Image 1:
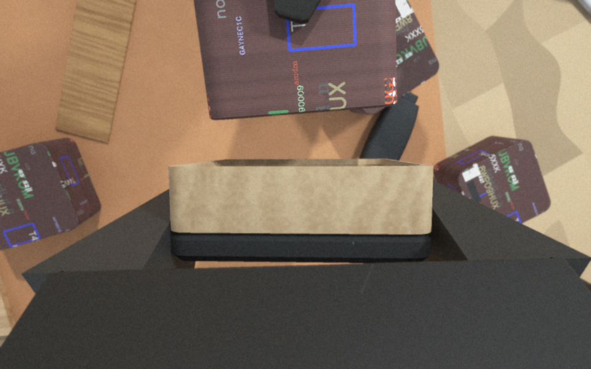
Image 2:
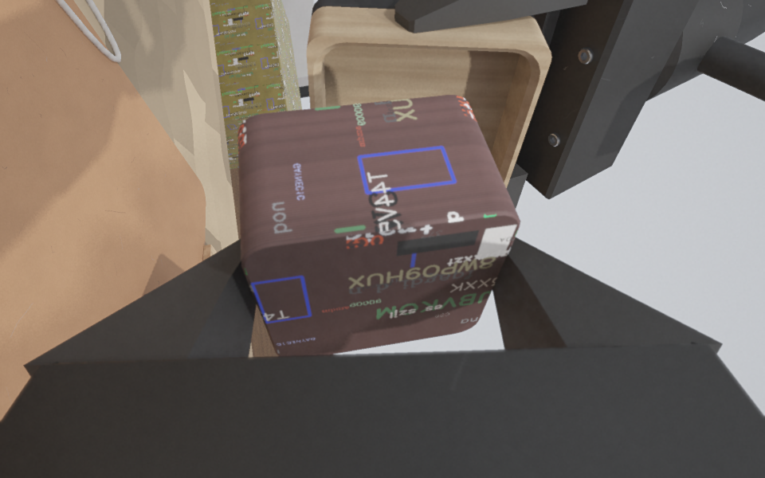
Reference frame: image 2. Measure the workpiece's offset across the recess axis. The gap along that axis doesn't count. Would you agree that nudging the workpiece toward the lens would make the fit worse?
Yes
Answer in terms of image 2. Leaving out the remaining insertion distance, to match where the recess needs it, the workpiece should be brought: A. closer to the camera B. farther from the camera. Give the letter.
B
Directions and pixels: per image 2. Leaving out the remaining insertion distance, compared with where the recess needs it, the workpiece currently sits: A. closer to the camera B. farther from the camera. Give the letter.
A
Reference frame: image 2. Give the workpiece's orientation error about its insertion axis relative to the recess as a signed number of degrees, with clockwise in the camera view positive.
-2°
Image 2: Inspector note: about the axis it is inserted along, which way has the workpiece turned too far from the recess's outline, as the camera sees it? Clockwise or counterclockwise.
counterclockwise
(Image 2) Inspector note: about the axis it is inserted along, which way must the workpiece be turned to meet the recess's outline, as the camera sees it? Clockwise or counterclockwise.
clockwise
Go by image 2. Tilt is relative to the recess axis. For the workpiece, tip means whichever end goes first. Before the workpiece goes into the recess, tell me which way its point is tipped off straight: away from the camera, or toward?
Toward
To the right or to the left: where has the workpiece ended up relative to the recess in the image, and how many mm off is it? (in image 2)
To the left, 18.5 mm
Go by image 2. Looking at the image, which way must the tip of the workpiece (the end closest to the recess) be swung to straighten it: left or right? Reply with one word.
right
